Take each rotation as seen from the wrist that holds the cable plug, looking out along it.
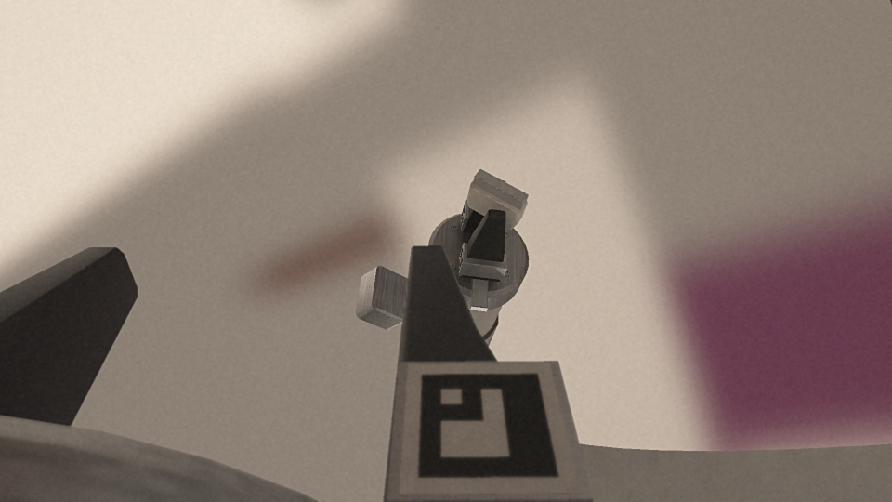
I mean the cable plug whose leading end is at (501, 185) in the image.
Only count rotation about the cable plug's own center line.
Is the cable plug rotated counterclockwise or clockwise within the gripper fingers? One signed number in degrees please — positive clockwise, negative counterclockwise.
-29
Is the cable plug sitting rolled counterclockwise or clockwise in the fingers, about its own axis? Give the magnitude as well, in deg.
counterclockwise, 29°
